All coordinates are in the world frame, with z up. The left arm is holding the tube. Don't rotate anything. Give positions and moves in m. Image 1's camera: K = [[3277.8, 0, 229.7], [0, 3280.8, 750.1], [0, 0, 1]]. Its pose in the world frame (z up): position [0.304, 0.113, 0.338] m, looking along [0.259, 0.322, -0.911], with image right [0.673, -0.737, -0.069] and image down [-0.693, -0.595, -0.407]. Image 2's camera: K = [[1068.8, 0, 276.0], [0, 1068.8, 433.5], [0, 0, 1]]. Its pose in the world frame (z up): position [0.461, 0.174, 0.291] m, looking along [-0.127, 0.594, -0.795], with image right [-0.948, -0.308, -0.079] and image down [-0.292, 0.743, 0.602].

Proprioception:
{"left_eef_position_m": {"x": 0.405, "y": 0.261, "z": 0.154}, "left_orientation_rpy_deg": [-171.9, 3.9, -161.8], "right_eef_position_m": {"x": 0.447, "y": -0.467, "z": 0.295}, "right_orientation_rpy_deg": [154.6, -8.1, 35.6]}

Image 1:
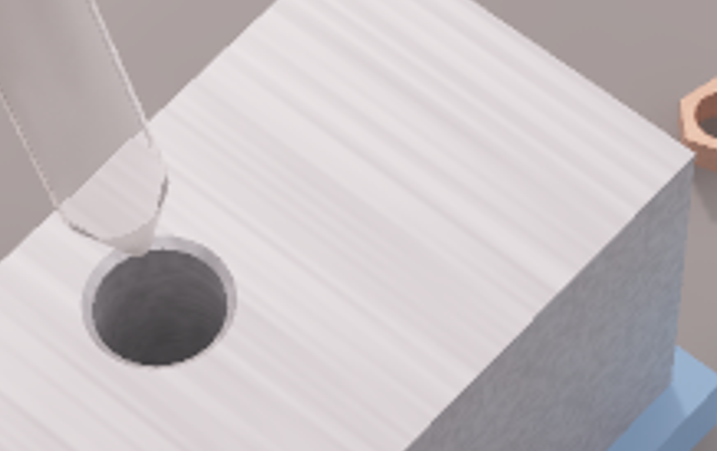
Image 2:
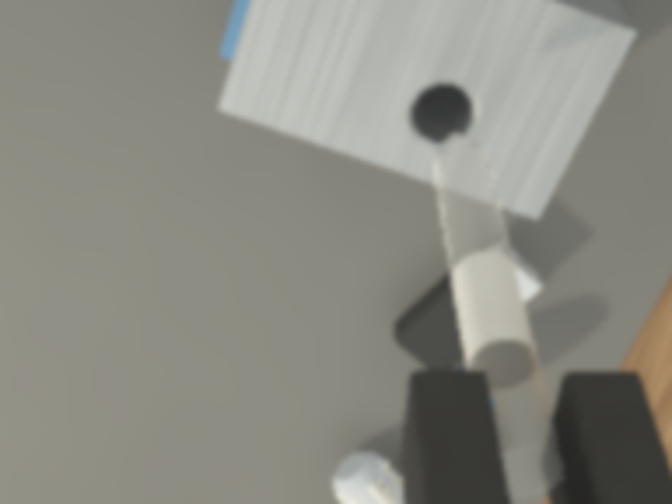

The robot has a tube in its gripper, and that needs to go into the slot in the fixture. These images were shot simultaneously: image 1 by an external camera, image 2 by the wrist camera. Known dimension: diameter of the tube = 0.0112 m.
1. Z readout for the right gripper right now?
0.295
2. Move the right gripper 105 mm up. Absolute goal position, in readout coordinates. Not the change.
{"x": 0.447, "y": -0.467, "z": 0.400}
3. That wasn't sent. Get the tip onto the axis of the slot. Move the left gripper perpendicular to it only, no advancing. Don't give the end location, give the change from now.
{"x": 0.002, "y": 0.001, "z": 0.000}
